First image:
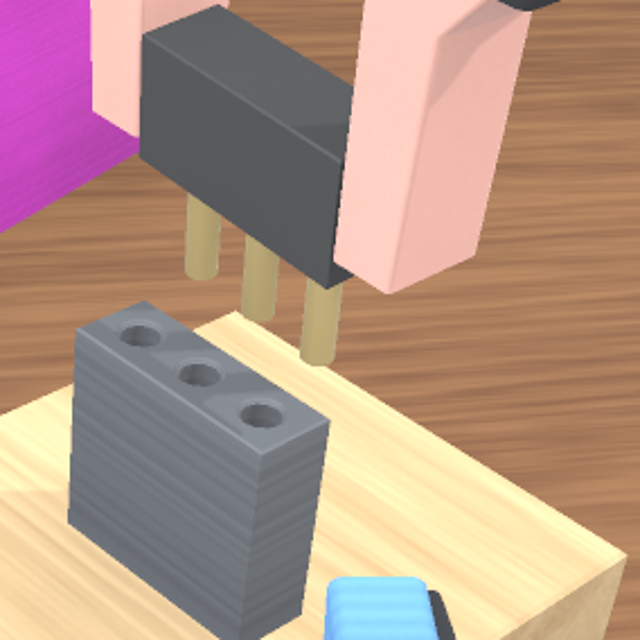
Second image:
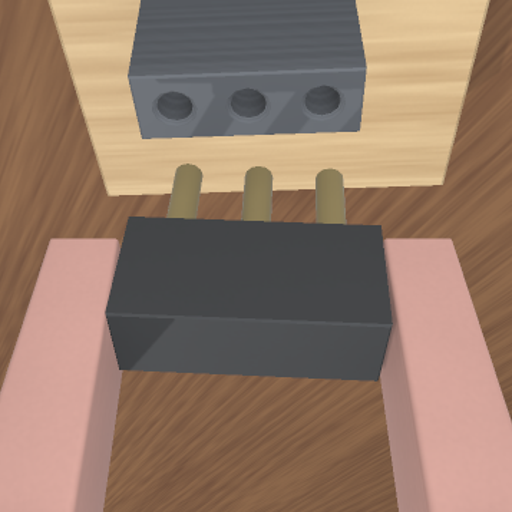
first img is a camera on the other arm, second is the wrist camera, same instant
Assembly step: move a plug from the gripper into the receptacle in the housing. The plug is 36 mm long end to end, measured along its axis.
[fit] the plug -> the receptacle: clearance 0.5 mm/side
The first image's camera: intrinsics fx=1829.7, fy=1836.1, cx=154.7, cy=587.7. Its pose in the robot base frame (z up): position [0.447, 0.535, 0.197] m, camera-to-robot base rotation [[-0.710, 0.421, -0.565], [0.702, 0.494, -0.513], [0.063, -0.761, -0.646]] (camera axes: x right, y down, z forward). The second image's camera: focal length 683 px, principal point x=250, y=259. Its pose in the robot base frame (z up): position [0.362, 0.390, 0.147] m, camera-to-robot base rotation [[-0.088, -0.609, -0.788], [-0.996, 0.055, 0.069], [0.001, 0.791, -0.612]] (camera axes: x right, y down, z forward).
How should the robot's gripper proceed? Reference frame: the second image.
Swing the plug's rear end 2.9 degrees right and 5.3 degrees away from the camera, pivoting on its leading end. Roll it 2.6 degrees counterclockwise, as seen from its rear end. Shift the plug 1.7 mm left and 11.6 mm towards the camera. Then guide it straight in.
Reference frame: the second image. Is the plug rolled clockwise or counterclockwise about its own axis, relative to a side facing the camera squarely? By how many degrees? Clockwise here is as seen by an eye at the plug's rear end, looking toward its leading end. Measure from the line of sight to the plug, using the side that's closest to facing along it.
counterclockwise, 2.2 degrees
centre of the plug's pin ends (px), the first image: x=257, y=311
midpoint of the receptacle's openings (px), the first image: x=200, y=371
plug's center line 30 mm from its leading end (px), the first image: x=273, y=120
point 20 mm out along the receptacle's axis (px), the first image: x=212, y=240
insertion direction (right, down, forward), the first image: [-0.06, 0.76, 0.65]
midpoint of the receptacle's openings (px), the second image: x=248, y=106
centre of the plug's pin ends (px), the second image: x=258, y=176
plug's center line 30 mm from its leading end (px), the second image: x=250, y=314
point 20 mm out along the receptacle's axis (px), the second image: x=248, y=197
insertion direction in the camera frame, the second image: [0.00, -0.79, 0.61]
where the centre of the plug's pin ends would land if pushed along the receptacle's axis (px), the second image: x=258, y=158
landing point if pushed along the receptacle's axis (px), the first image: x=254, y=339
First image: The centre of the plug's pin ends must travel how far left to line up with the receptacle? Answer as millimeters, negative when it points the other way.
7.0
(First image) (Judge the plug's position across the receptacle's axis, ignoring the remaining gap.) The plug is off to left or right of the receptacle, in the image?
Right
